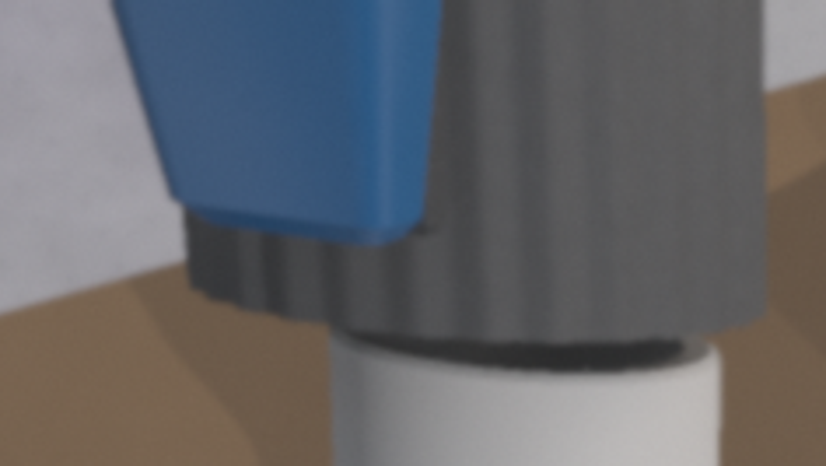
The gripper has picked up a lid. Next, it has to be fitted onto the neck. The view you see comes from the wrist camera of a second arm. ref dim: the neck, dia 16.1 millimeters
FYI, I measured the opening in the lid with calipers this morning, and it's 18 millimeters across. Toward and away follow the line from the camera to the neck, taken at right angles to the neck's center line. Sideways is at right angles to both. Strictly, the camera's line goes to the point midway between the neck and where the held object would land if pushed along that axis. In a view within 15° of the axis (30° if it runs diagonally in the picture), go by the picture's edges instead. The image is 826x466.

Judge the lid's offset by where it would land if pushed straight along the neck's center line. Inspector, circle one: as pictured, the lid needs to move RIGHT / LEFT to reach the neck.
Right

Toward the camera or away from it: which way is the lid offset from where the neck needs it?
Toward

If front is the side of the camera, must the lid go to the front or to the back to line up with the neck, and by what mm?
To the back, 2.6 mm.

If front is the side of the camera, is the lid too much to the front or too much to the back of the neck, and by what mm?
Too much to the front, 2.6 mm.

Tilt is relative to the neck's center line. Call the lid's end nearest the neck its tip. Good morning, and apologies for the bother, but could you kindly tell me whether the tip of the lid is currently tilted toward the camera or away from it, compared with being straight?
Toward

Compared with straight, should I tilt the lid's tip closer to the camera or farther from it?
Farther from the camera.
